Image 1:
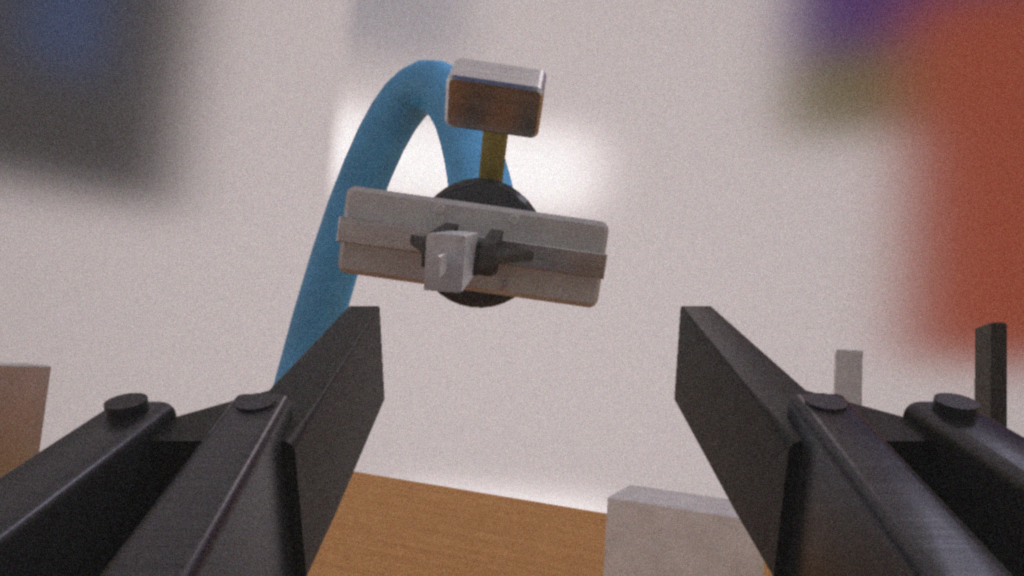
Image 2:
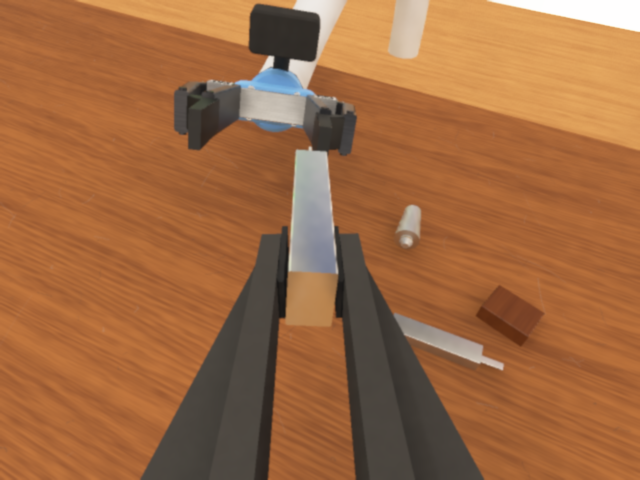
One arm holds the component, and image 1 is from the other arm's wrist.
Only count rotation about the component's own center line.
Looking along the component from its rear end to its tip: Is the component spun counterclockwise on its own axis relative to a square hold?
No
